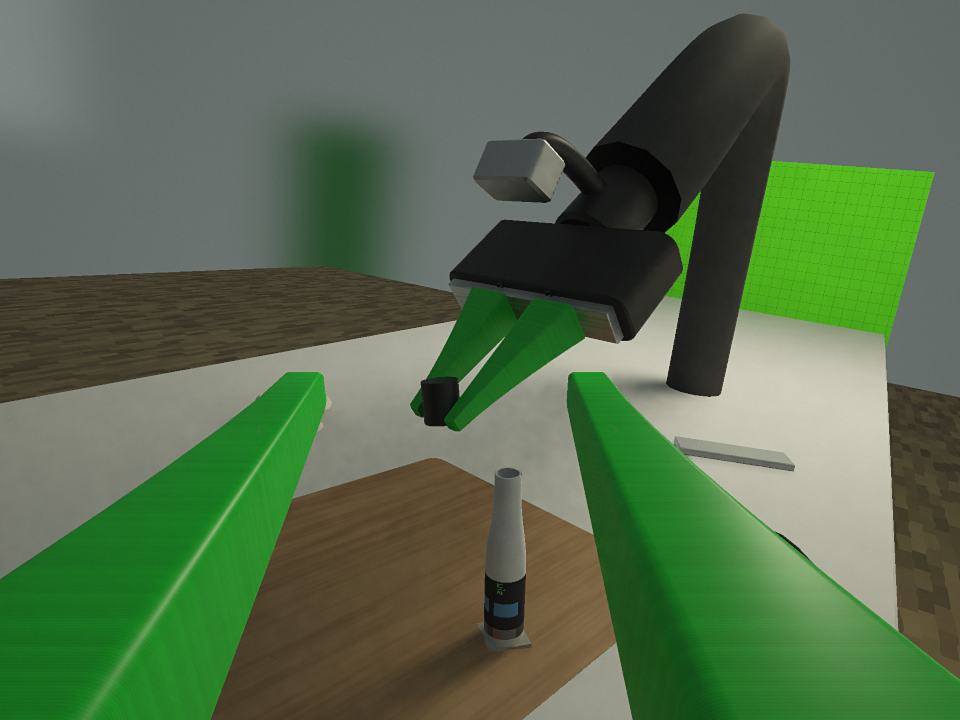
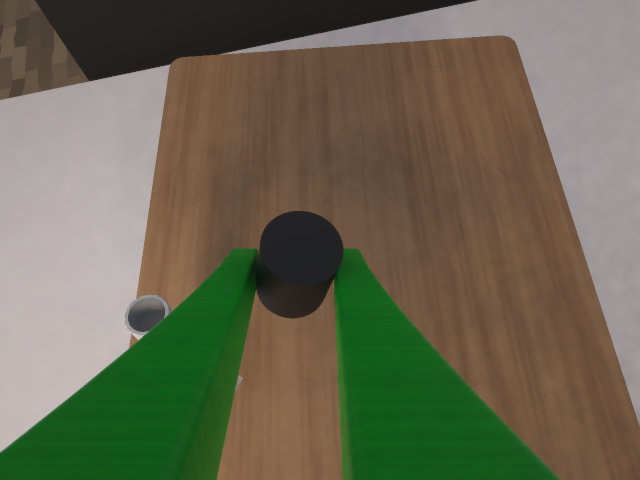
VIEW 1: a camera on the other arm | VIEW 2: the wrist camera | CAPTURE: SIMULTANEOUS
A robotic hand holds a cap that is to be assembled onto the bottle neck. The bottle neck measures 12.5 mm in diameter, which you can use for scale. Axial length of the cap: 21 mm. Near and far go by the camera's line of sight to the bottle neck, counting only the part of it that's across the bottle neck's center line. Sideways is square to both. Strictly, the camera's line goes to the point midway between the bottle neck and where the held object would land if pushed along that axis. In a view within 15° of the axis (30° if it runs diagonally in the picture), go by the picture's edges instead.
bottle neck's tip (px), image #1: (508, 472)
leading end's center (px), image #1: (443, 422)
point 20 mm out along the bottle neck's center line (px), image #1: (509, 432)
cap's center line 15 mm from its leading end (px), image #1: (440, 392)
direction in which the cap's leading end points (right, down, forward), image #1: [0.08, 0.99, 0.14]
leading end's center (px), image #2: (291, 284)
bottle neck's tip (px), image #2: (146, 314)
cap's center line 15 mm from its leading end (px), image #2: (298, 258)
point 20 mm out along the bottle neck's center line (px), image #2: (119, 283)
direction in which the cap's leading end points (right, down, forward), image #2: [-0.17, 0.48, 0.86]
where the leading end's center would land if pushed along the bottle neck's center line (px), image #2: (294, 305)
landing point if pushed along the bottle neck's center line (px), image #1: (443, 447)

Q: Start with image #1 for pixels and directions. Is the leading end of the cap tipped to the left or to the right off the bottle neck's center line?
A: right

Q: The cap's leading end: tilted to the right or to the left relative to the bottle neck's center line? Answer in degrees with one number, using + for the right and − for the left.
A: 5.5

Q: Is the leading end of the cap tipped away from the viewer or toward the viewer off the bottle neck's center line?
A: toward

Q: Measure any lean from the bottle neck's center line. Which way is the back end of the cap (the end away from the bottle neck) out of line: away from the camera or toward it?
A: Away from the camera

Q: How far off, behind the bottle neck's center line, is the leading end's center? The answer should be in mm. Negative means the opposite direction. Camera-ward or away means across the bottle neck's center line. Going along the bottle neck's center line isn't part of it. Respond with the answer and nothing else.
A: 27

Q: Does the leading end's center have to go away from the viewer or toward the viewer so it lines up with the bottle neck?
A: toward

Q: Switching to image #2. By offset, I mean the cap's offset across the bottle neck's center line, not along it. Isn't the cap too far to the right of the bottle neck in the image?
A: Yes
